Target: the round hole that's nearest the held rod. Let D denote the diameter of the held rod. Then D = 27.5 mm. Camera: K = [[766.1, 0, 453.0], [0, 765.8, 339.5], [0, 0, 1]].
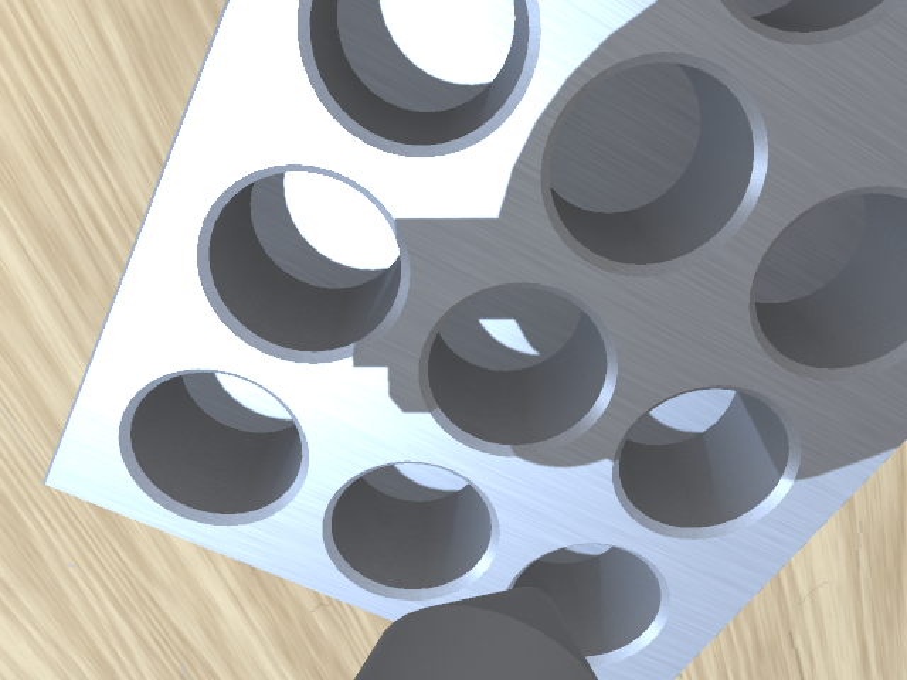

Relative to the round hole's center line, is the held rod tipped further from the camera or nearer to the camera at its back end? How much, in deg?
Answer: nearer, 6°
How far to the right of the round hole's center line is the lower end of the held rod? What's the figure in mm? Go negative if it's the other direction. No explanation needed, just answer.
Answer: -2.3
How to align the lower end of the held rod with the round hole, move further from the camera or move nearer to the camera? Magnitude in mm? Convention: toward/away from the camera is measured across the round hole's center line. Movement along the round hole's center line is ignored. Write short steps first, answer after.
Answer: Tip at (532, 605), round hole at (517, 374)
Gap along the axis ≈ 36.8 mm
Pushed straight in, it lands at (512, 437)
Its miss has a component of 61.8 px further from the camera
Scale that way ≈ 5.27 px/mm
Offset = 61.8 / 5.27 = 11.7 mm
Answer: nearer, 11.7 mm
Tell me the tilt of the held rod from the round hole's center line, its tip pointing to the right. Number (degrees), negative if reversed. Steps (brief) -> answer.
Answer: Tip at (532, 605)
10 mm back along its center line: (508, 666)
If it were straight, that would be at (541, 673)
The difference has a component of 31.5 px to the left
At about 8.99 px/mm, that's 31.5 / 8.99 = 3.5 mm
Its back end leans asin(3.5 / 10) = 20° that way, so its tip points to the right
Answer: 20
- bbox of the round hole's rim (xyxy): [427, 291, 608, 449]
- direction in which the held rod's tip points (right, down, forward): [0.36, -0.38, 0.85]
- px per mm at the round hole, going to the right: 6.3
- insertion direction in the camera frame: [0.00, -0.45, 0.90]
